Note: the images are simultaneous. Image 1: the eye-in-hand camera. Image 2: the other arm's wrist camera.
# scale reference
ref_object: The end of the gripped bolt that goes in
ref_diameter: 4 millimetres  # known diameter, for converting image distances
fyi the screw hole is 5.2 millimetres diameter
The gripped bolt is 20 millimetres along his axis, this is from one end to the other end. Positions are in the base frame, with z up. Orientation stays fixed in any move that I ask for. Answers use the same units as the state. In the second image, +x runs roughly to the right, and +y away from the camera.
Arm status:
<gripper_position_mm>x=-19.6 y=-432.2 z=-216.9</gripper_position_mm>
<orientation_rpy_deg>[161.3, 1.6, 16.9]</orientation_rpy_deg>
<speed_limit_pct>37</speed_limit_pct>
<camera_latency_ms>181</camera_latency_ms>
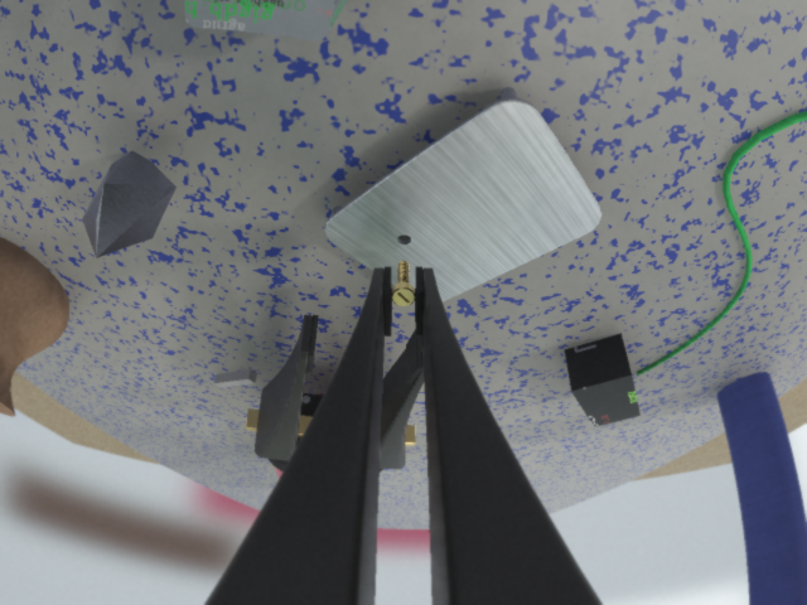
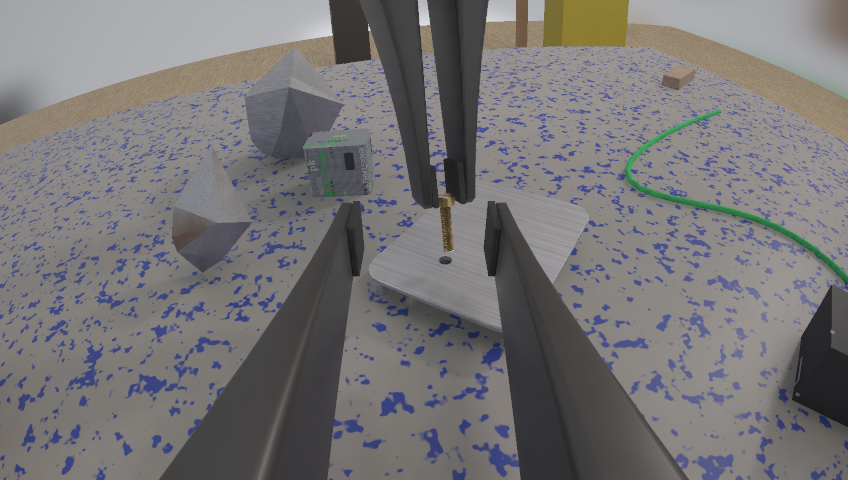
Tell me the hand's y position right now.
-432.2
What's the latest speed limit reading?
37%
